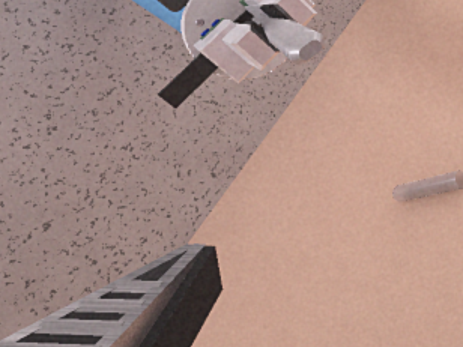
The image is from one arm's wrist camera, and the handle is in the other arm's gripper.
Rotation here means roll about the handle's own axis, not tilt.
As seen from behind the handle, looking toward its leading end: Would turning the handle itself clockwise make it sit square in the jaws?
Yes
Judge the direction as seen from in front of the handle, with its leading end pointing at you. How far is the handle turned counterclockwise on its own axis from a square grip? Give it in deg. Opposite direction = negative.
-9
